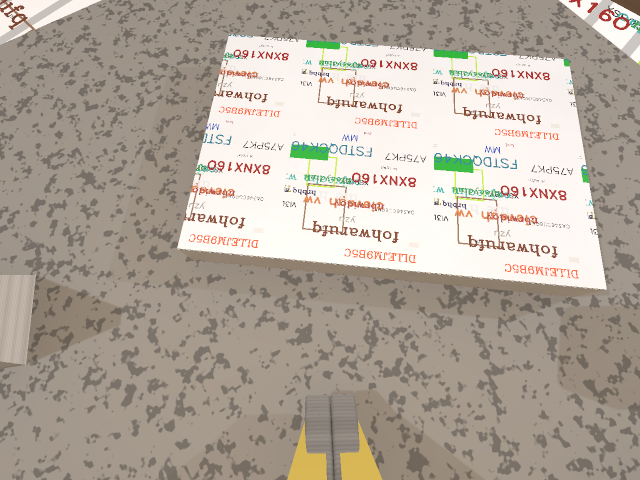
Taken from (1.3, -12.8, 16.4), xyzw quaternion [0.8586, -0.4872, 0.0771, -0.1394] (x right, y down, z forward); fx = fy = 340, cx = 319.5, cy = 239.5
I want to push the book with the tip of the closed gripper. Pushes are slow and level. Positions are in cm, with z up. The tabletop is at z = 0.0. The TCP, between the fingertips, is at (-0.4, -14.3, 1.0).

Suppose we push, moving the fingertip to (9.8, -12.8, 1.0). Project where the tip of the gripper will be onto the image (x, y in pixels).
(407, 198)

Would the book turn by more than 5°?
Yes

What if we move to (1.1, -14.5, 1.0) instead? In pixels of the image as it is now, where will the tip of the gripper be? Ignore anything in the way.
(353, 377)

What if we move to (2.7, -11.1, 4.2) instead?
(301, 290)

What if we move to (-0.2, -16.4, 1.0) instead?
(377, 433)
